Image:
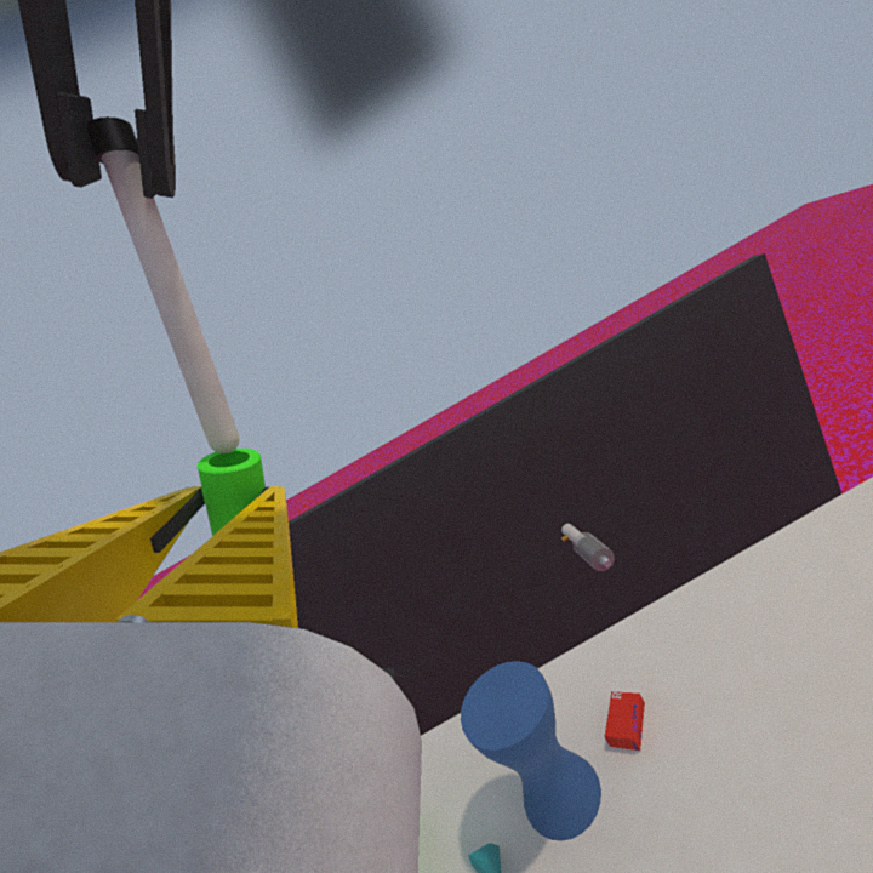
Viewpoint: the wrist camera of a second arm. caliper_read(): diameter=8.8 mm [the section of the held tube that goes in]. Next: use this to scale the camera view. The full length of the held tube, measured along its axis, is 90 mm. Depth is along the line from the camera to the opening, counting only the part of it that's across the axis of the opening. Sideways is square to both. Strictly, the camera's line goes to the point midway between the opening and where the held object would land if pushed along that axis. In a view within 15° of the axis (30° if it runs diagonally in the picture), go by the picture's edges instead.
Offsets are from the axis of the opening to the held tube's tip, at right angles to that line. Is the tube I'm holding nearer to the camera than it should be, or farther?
It's farther than it should be.
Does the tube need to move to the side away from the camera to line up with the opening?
No
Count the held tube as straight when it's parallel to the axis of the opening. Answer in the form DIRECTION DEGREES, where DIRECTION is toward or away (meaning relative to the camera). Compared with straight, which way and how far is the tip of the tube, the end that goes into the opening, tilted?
toward 16
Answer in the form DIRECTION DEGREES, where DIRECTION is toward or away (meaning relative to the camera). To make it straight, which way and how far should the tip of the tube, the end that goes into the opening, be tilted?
away 16
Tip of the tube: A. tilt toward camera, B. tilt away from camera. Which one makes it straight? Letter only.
B
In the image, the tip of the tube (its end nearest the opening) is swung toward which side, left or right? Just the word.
right
